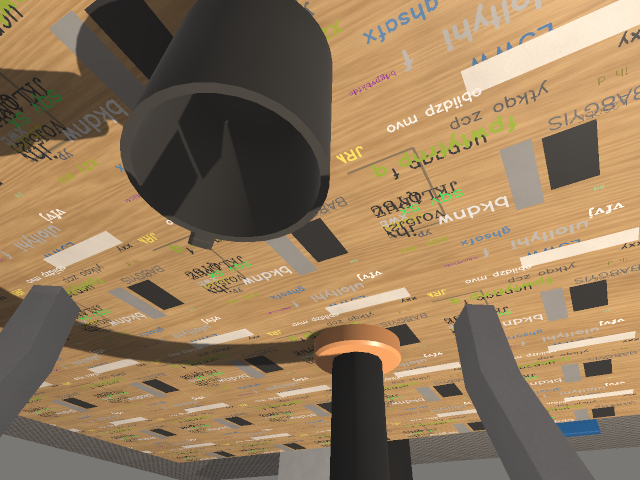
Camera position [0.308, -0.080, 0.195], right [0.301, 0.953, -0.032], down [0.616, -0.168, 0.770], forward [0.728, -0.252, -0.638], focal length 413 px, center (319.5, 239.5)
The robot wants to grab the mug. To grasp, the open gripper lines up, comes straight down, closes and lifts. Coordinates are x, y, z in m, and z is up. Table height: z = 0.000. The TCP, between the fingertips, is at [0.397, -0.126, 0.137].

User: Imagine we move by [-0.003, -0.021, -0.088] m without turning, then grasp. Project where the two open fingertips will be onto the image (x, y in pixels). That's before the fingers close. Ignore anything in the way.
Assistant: [113, 121] and [368, 133]

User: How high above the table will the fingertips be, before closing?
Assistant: 0.049 m

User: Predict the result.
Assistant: It's held firmly, and lifts cleanly.

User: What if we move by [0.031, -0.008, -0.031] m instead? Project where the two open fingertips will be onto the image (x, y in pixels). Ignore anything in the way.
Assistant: [147, 273] and [426, 285]

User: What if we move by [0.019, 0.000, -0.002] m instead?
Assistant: [117, 324] and [461, 339]

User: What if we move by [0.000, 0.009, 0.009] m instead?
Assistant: [83, 325] and [501, 343]
